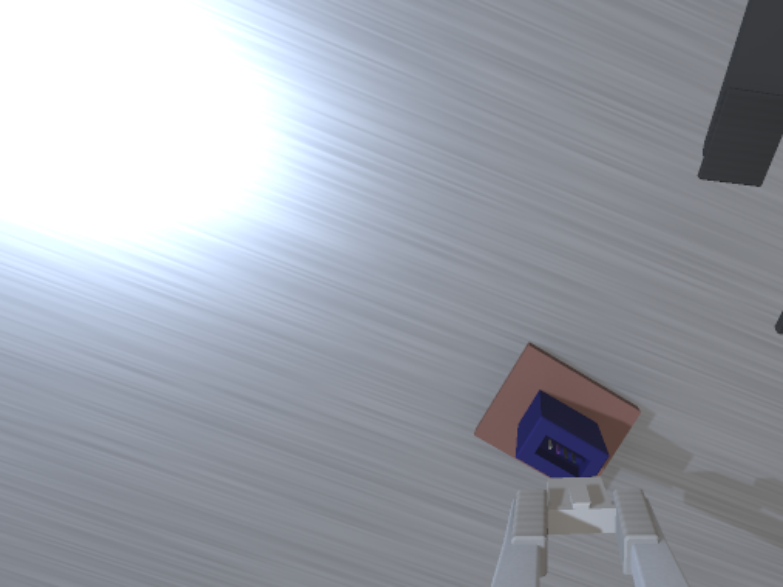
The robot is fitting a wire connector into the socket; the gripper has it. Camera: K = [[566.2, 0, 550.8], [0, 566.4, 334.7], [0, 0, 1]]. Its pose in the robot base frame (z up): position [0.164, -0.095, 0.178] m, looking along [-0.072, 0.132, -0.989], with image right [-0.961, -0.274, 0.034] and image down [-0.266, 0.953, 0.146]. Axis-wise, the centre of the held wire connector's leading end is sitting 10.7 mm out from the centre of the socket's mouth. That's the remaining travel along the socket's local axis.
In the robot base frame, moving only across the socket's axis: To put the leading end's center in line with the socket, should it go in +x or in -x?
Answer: +x
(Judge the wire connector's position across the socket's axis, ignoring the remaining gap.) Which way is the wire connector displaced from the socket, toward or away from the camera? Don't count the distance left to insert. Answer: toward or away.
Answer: away
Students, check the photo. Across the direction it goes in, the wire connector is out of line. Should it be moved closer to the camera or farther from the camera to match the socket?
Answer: Closer
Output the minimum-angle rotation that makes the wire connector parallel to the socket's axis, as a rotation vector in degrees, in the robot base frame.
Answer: [-1, 1, 0]
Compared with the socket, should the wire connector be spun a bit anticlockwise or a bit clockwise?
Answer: clockwise
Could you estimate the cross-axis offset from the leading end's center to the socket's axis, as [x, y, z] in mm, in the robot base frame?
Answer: [3.1, -2.8, 0.0]
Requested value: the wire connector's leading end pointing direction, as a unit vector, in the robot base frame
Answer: [0.02, 0.01, -1.00]
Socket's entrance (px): (562, 457)
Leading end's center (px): (574, 486)
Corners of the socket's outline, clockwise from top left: (545, 435), (590, 460), (579, 478), (534, 453)
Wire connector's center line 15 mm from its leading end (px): (580, 514)
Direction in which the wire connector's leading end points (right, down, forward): [-0.05, -0.14, 0.99]
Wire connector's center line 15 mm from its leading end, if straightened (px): (579, 515)
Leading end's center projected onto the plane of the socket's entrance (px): (571, 470)
